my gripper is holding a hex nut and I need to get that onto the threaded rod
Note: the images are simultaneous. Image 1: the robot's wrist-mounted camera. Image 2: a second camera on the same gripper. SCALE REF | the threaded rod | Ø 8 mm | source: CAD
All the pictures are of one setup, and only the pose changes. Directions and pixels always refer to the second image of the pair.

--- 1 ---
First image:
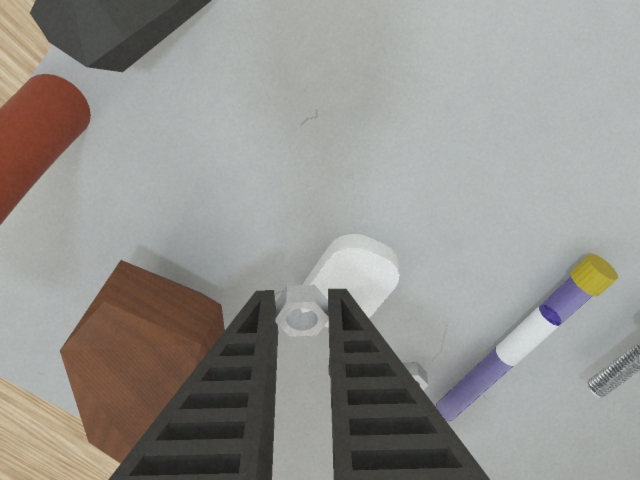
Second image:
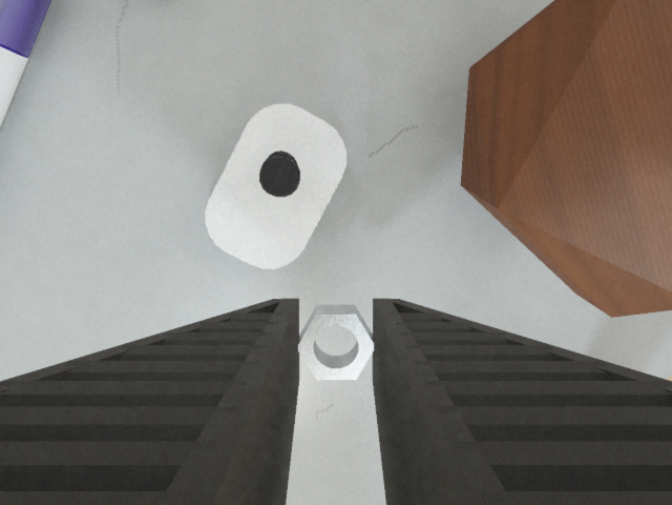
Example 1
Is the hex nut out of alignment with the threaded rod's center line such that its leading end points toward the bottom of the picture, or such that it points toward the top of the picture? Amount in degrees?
0 degrees
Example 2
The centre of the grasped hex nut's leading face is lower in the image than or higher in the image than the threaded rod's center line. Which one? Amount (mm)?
Lower, 31 mm
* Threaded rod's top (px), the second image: (279, 176)

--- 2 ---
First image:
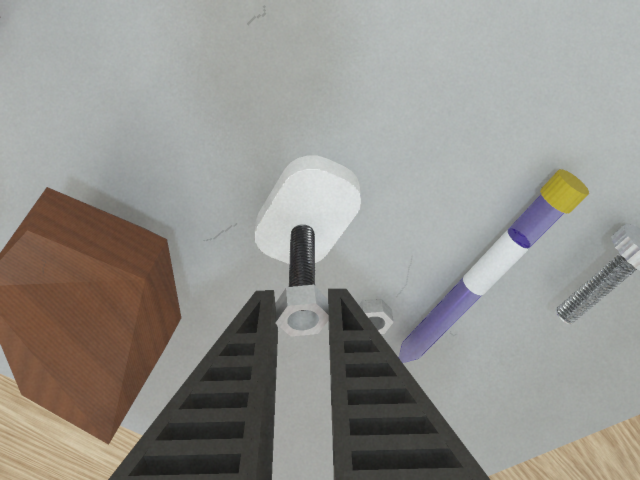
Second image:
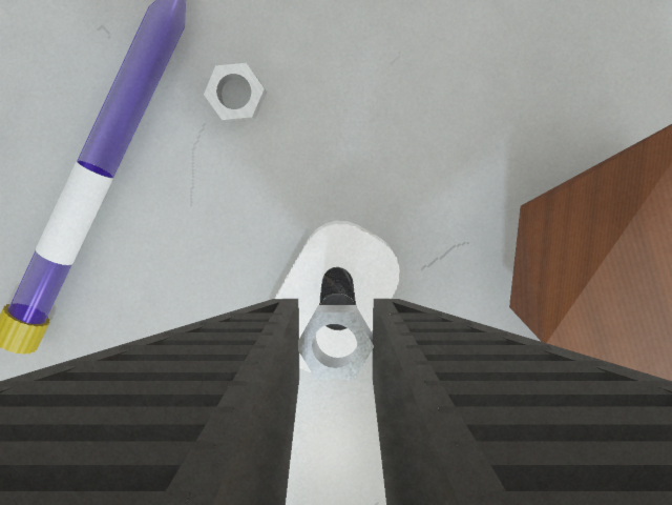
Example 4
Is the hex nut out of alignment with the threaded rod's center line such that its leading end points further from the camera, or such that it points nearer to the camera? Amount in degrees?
Further, 2 degrees
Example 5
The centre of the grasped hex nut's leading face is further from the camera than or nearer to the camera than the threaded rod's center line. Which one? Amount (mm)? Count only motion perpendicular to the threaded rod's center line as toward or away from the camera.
Further, 4 mm
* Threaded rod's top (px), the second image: (337, 312)

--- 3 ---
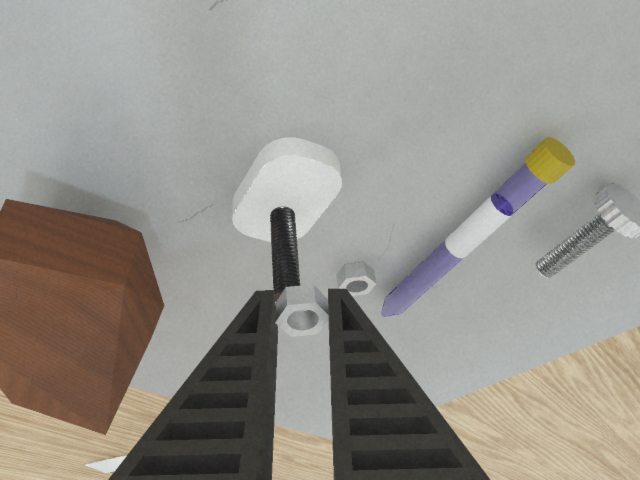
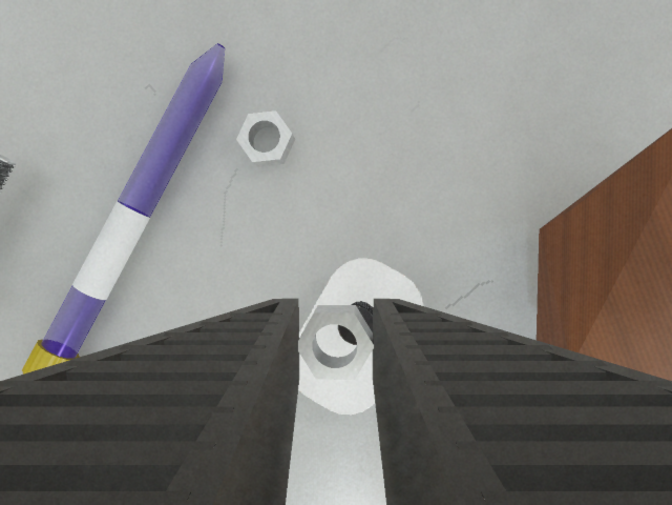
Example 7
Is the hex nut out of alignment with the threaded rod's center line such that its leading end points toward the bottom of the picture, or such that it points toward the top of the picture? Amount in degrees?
Up, 11 degrees
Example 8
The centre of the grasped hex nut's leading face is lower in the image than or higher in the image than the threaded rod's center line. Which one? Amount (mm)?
Lower, 2 mm
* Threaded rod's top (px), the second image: (356, 325)
